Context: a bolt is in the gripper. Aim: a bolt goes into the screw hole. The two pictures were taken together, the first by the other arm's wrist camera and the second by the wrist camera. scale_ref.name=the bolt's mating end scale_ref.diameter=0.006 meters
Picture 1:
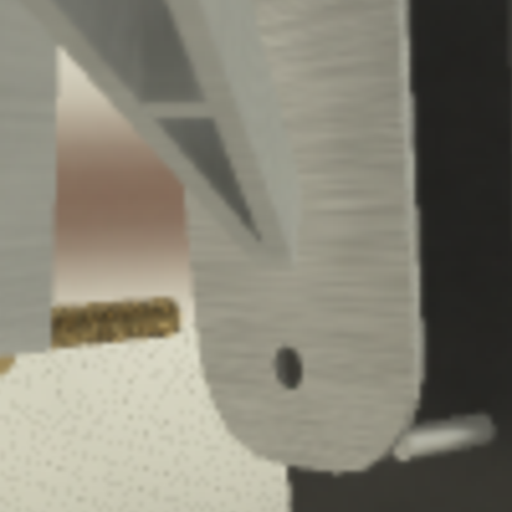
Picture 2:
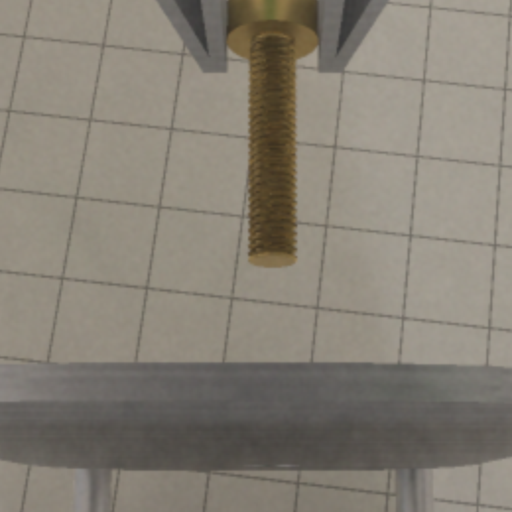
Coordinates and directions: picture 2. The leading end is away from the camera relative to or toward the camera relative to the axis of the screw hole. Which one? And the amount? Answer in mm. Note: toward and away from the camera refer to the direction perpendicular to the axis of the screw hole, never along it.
Toward, 9.8 mm

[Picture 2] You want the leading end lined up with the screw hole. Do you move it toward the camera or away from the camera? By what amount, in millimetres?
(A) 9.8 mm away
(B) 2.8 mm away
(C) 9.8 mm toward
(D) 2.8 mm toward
A
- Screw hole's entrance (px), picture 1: (288, 367)
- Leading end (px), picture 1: (171, 316)
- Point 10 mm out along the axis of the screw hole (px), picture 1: (238, 374)
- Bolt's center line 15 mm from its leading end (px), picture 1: (81, 325)
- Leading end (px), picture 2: (272, 262)
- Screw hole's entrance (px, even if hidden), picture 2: (271, 450)
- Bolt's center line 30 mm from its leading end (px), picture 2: (272, 29)
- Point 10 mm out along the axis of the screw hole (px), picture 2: (271, 368)
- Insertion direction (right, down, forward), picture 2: [0.00, 0.97, -0.24]
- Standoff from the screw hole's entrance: 21.2 mm
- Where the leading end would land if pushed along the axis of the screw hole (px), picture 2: (272, 445)
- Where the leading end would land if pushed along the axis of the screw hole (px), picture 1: (283, 306)
